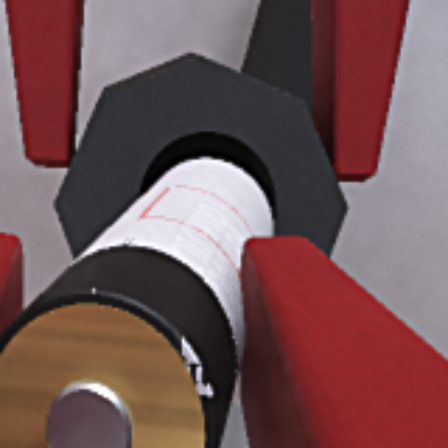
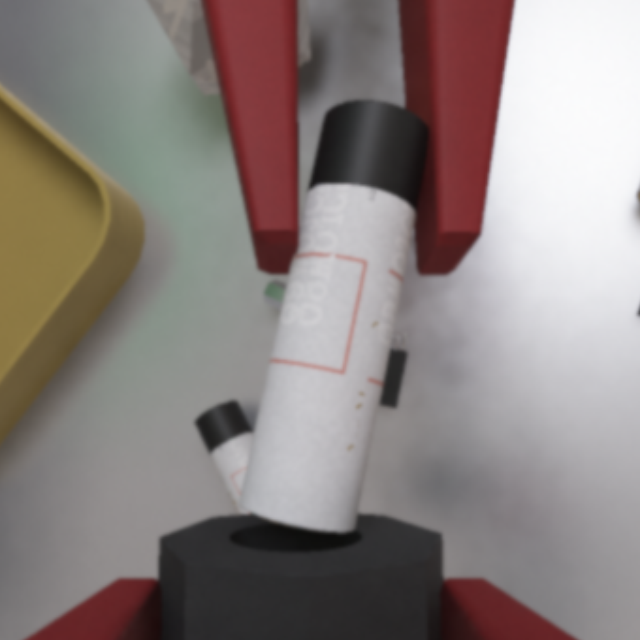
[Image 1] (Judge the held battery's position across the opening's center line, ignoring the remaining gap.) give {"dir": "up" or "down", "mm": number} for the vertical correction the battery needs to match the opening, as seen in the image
{"dir": "up", "mm": 2.6}
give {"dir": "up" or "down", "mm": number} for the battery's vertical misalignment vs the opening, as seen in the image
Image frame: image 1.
{"dir": "down", "mm": 2.6}
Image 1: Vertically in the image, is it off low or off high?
Low
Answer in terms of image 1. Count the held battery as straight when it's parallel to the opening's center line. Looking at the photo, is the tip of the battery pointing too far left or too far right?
It's pointing too far right.
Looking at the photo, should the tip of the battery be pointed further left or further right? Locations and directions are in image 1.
It should be pointed further left.
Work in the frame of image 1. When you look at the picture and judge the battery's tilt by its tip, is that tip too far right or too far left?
The tip is too far right.
